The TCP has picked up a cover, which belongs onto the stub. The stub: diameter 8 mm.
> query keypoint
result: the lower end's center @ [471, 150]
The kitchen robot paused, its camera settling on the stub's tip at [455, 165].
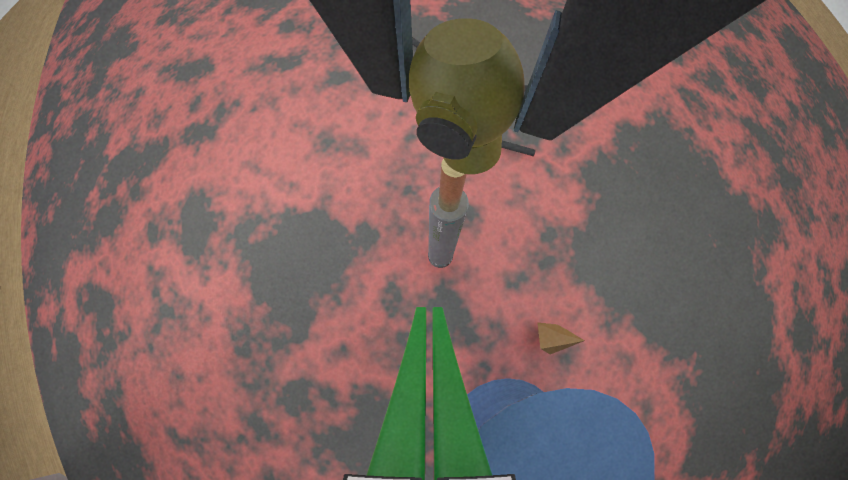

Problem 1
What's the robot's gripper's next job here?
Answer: Swing the cover's tail end 9° to the right and 5° toward the viewer, pivoting on its lower end. Move the cover 0.0036 m to the left and 0.0047 m away from the viewer. Then slide it straight on.

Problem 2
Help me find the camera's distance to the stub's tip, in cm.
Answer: 11.1 cm

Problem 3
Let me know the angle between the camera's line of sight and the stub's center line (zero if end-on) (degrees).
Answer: 26°

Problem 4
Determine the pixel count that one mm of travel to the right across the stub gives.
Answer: 3.4

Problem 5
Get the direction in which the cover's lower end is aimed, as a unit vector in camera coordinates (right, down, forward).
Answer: [0.13, 0.37, 0.92]

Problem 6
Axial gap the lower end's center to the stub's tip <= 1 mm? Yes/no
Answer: no

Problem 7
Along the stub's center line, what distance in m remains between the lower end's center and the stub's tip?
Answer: 0.0192 m

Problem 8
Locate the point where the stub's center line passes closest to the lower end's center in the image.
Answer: [460, 131]

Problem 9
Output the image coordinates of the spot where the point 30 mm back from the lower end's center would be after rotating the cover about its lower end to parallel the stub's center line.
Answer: [489, 69]
